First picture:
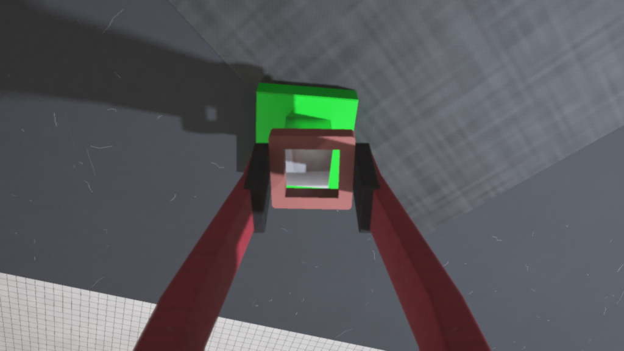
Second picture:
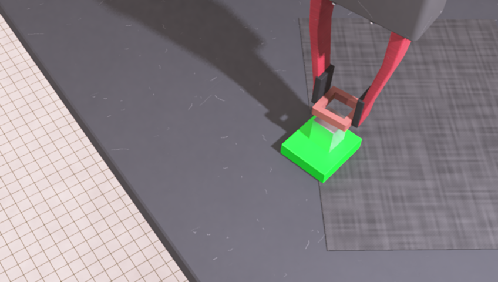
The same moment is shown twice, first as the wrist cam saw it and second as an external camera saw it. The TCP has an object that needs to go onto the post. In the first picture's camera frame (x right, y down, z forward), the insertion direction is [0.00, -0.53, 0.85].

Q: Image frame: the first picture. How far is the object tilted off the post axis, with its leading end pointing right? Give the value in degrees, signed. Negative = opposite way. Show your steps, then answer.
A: Leading end at (312, 165)
10 mm back along its center line: (311, 176)
If it were straight, that would be at (312, 177)
The difference has a component of 0.7 px left
At about 2.27 px/mm, that's 0.7 / 2.27 = 0.3 mm
Its rear end leans asin(0.3 / 10) = 2° that way, so its leading end points right
Answer: 2

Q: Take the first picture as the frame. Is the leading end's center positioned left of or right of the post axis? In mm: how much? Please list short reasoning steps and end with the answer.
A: Leading end at (312, 165), post at (306, 166)
Gap along the axis ≈ 8.6 mm
Pushed straight on, it lands at (312, 156)
Its miss has a component of 6.0 px right
Scale that way ≈ 2.07 px/mm
Offset = 6.0 / 2.07 = 2.9 mm
Answer: 2.9 mm right

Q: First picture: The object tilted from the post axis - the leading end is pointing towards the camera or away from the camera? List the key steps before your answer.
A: If it were straight, the object would be seen about 31° from end-on
It's seen about 28° from end-on
Its rear end leans 31 - 28 = 3° towards the camera, so its leading end points away from the camera
Answer: Away

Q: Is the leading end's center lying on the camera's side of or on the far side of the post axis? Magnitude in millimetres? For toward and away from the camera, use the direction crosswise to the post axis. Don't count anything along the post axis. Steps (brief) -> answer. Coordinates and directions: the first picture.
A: The first picture: leading end at (312, 165), post at (306, 166)
The second picture: leading end at (338, 111), post at (331, 119)
Let g be the gap along the axis, d the offset away from the first picture's camera, and s the offset to the right in the first picture
s ≈ 2.9 mm
In the first picture it looks -0.5 mm out along the axis: 0.51 g + 0.86 d - 0.01 s = -0.5
In the second picture it looks 8.7 mm out along the axis: 0.65 g - 0.69 d - 0.3 s = 8.7
Solving: g = 8.7 mm, d = -5.7 mm
Answer: 5.7 mm to the camera's side

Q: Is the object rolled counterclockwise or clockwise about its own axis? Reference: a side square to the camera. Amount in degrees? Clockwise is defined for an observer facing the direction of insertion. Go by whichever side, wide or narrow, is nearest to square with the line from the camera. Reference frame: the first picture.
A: 3° counterclockwise

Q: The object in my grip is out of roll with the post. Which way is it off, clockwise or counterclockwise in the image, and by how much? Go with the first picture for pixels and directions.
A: Counterclockwise, by 5°.
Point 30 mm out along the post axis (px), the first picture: (305, 202)
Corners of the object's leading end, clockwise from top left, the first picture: (270, 127), (354, 128), (350, 199), (274, 198)
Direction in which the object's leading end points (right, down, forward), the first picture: [0.03, -0.50, 0.87]
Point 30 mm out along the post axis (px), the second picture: (335, 98)
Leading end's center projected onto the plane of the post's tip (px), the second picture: (336, 117)
